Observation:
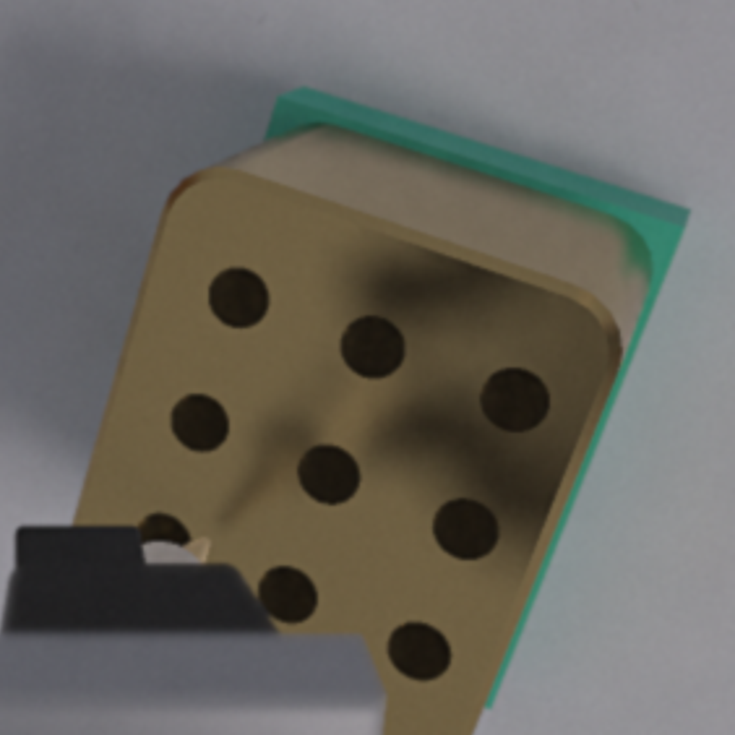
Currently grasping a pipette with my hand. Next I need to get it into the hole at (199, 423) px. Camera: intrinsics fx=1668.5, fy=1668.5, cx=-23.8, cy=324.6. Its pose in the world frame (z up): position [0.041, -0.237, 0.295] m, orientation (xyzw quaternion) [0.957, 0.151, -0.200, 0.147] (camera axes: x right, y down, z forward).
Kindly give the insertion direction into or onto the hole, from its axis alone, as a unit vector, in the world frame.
[0.00, 0.00, -1.00]
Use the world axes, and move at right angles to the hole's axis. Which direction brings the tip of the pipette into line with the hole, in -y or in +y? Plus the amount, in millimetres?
+y, 13.0 mm
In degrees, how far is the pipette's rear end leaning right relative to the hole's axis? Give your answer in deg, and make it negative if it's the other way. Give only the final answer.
6
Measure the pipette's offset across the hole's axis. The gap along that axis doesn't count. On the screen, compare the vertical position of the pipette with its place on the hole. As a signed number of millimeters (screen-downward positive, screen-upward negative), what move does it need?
-14.0 mm
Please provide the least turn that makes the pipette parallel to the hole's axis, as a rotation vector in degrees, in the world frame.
[8, -4, 0]
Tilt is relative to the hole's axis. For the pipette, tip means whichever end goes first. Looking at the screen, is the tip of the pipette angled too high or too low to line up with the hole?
Too low
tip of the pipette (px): (204, 542)
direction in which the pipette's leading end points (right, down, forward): [0.33, -0.12, 0.94]
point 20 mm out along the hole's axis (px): (145, 470)
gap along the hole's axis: 3.9 mm
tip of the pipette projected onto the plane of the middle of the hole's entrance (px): (214, 531)
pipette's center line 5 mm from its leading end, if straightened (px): (192, 555)
